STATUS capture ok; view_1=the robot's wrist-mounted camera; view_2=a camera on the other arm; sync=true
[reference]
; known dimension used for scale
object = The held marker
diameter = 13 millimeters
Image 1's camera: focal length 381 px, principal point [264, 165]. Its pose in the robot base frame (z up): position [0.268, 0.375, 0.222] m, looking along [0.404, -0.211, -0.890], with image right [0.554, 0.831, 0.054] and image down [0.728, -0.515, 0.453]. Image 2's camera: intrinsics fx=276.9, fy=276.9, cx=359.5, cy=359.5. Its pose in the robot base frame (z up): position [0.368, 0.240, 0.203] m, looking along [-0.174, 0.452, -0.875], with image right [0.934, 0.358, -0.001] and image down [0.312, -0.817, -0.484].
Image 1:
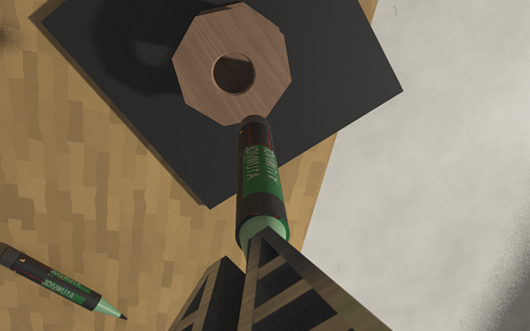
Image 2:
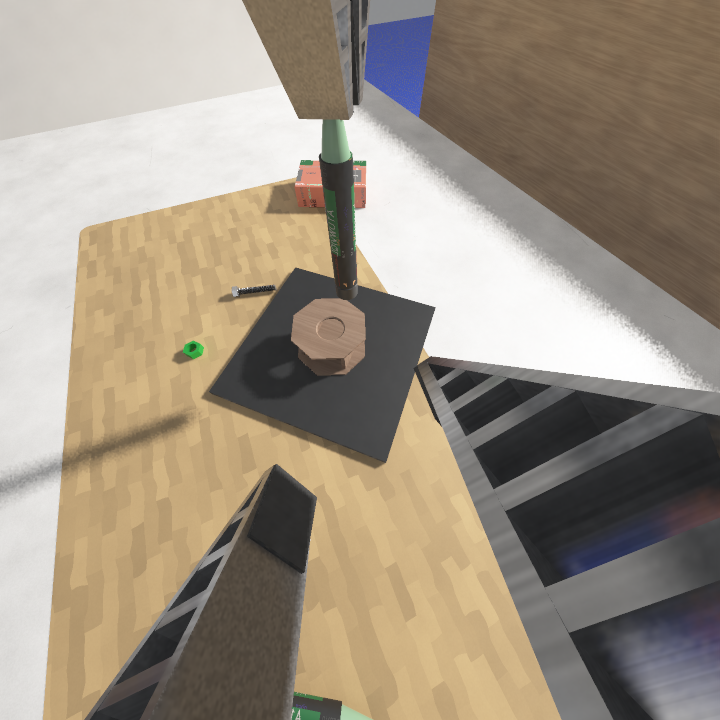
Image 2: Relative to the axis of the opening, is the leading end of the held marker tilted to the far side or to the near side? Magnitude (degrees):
near side, 1 deg
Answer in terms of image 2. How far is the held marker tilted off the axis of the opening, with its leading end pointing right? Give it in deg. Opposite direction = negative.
1
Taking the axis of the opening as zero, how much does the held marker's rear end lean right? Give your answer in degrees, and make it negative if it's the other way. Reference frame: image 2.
-1
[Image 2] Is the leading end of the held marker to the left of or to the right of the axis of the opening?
right
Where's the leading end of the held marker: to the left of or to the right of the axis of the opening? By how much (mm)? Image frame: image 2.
right, 13.7 mm
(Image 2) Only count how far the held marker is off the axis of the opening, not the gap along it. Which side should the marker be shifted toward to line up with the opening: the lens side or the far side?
the far side
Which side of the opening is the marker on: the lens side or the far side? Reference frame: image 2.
the lens side
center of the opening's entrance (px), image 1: [233, 74]
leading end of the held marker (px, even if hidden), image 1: [254, 129]
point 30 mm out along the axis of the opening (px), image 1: [232, 91]
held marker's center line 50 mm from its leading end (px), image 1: [259, 187]
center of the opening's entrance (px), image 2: [330, 328]
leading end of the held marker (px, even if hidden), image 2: [347, 293]
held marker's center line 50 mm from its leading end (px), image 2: [340, 214]
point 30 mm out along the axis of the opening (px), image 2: [326, 301]
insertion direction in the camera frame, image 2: [0.00, 0.48, 0.87]
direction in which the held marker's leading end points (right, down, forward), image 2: [0.02, 0.50, 0.87]
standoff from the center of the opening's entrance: 43.1 mm
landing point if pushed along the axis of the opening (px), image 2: [349, 333]
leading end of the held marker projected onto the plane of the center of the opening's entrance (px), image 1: [252, 98]
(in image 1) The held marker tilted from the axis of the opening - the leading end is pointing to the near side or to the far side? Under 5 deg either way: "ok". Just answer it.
ok
